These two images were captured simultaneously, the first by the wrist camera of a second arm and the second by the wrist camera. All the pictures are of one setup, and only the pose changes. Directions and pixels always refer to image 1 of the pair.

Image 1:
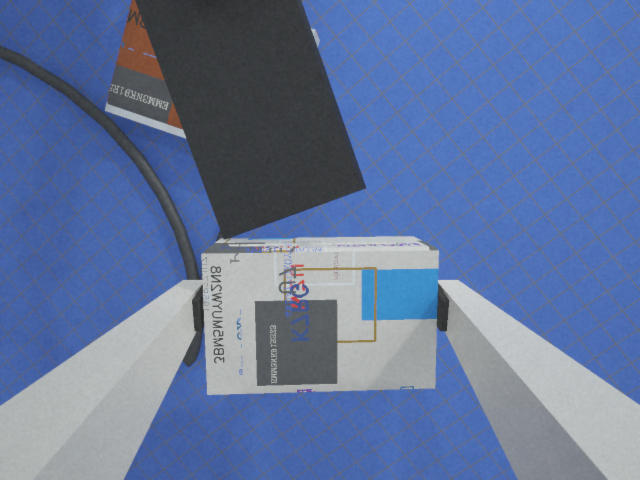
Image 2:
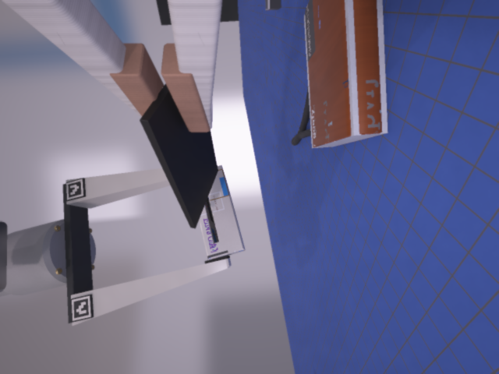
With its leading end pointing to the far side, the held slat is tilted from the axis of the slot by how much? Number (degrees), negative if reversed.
-4
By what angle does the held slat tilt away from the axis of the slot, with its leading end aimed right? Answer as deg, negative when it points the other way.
19
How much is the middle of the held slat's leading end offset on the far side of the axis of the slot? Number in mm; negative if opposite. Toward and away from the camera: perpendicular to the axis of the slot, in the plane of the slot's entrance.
0.8

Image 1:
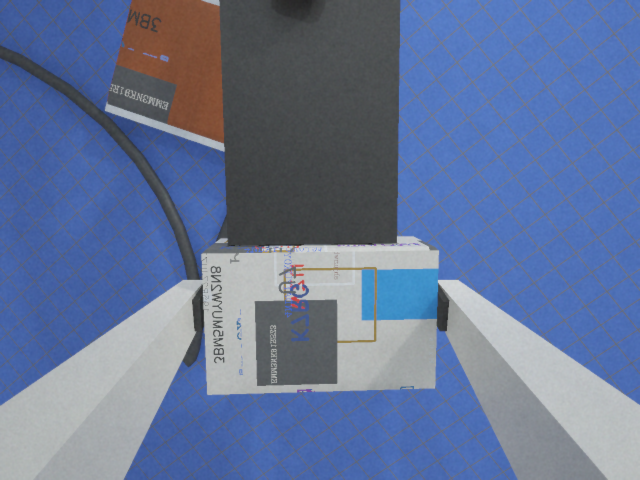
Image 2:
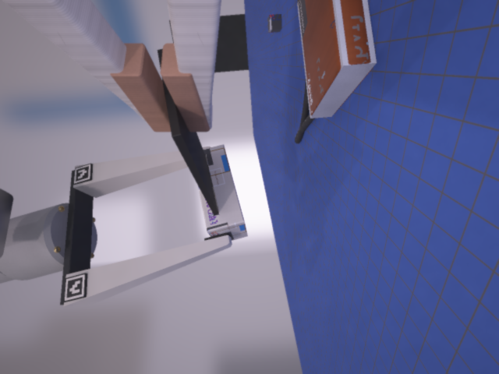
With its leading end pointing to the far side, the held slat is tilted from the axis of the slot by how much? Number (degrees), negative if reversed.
0
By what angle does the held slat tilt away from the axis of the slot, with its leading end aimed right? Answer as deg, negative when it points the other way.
0
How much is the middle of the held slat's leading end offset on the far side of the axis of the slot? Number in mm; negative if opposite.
0.0

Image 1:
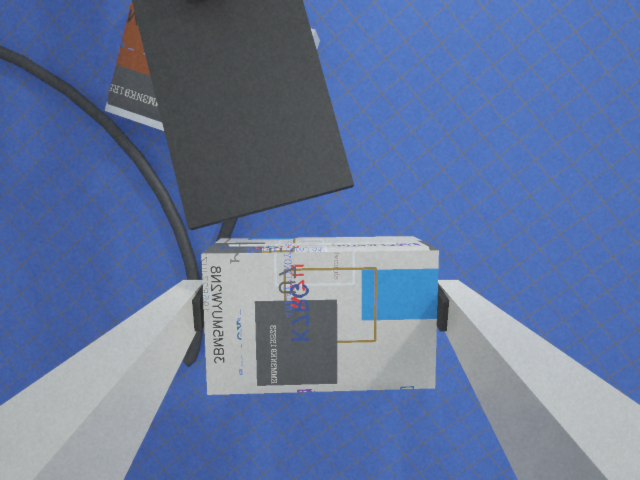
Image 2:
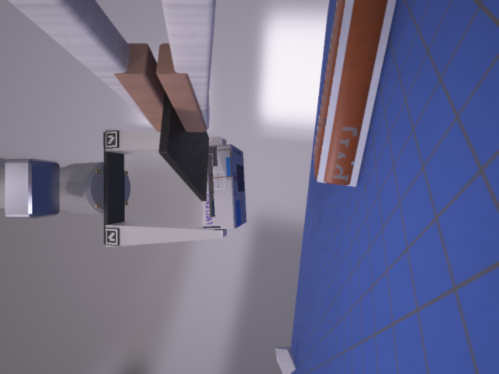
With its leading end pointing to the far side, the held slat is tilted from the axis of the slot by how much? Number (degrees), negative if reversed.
-13
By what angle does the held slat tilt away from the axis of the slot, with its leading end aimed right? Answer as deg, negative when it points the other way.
14

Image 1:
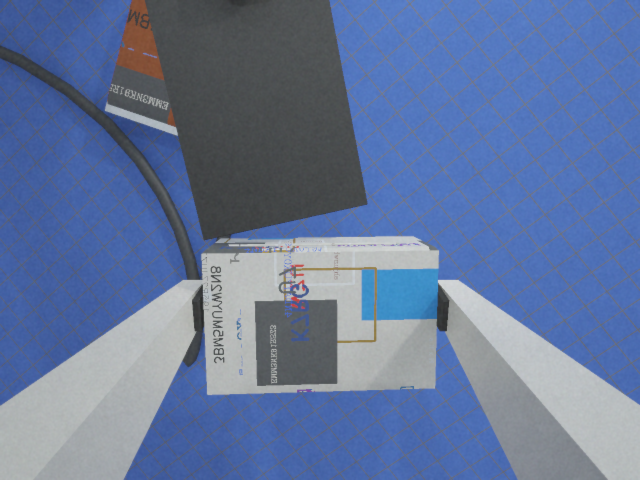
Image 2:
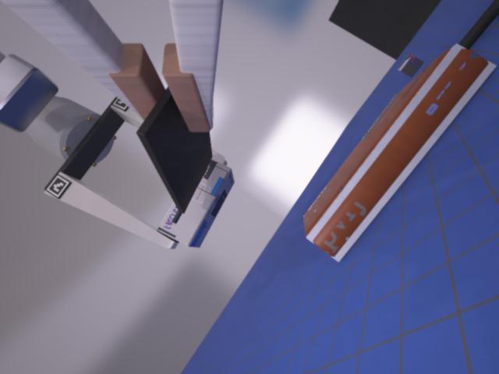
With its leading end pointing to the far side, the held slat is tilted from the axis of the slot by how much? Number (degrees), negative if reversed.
1
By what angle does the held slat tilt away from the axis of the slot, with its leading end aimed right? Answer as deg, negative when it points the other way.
11
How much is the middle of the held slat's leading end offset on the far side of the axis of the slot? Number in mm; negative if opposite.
2.3
